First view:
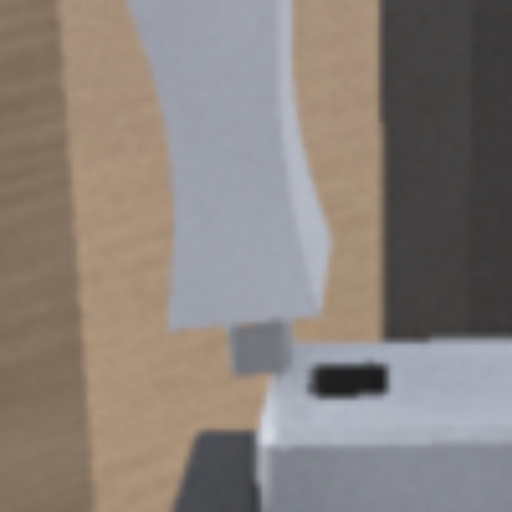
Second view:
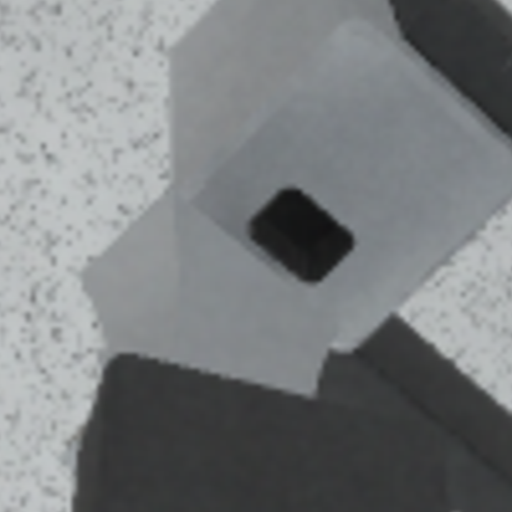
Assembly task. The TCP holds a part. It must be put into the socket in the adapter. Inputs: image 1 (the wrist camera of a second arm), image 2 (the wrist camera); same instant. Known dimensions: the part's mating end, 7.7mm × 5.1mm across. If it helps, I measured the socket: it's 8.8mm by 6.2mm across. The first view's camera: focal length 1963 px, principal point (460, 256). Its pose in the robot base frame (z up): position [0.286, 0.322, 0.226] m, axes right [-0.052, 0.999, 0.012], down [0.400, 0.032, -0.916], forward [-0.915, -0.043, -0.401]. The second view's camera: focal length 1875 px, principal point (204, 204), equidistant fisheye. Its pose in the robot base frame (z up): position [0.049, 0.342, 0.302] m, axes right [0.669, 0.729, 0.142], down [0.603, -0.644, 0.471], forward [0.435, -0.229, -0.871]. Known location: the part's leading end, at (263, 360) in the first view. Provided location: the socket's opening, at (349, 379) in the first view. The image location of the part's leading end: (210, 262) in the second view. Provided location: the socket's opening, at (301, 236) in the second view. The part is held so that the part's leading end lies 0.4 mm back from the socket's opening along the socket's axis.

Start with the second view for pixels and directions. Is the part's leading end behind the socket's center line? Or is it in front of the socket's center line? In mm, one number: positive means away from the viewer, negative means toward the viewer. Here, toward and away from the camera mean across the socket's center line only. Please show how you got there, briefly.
The second view: tip at (210, 262), socket at (301, 236)
The first view: tip at (263, 360), socket at (349, 379)
Let g be the gap along the axis, d the offset away from the second view's camera, and s the offset to the right in the second view
s ≈ -8.9 mm
In the second view it looks 1.1 mm out along the axis: 0.42 g + 0.91 d + 0.05 s = 1.1
In the first view it looks 2.0 mm out along the axis: 0.95 g - 0.23 d - 0.22 s = 2.0
Solving: g = 0.4 mm, d = 1.5 mm
=> 1.5
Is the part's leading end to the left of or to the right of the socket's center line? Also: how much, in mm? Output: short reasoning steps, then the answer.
Tip at (210, 262), socket at (301, 236)
Gap along the axis ≈ 0.4 mm
Pushed straight in, it lands at (210, 260)
Its miss has a component of 92.9 px to the left
Scale that way ≈ 10.43 px/mm
Offset = 92.9 / 10.43 = 8.9 mm
=> Left, 8.9 mm
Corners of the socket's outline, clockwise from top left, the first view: (315, 364), (386, 363), (384, 396), (311, 397)
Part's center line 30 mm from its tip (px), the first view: (223, 27)
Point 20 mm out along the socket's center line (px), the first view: (343, 153)
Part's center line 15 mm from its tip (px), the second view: (211, 346)
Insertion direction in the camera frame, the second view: [-0.02, -0.40, 0.92]
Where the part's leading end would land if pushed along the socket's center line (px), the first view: (263, 364)
